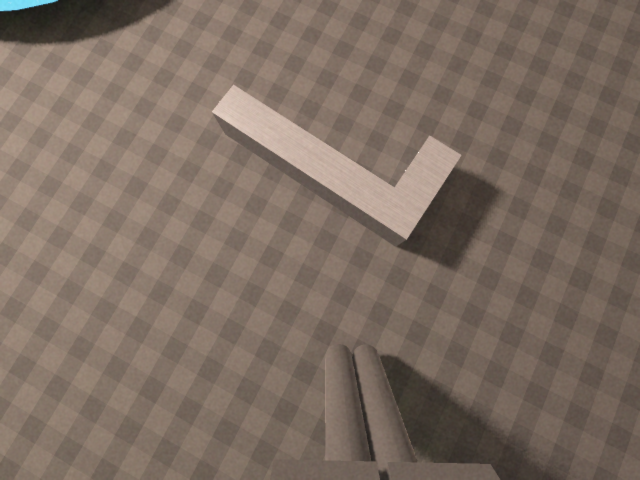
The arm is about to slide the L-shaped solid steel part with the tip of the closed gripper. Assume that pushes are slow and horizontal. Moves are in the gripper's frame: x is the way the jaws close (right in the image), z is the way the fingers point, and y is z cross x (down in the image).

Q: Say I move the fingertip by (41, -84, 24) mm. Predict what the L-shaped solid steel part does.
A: It slides, and turns counterclockwise by about 40° (seen from above).

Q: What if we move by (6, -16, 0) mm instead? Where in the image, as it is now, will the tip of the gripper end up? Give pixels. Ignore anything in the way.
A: (367, 329)

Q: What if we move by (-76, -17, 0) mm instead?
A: (166, 324)

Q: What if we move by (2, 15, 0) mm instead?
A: (355, 400)

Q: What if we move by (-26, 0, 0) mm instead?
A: (288, 365)
